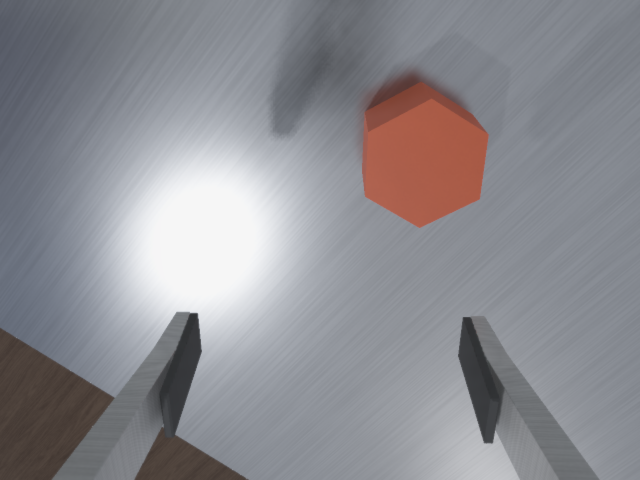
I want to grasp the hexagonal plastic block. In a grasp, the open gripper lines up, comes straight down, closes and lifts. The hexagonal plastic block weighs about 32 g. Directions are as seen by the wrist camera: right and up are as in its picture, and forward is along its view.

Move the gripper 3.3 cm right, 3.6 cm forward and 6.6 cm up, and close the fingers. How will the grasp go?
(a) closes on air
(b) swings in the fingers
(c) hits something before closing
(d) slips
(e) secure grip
e

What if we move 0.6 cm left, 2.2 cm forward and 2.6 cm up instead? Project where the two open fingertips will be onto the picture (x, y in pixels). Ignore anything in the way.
[195, 242] and [426, 246]

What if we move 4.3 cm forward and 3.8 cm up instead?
[223, 207] and [433, 210]
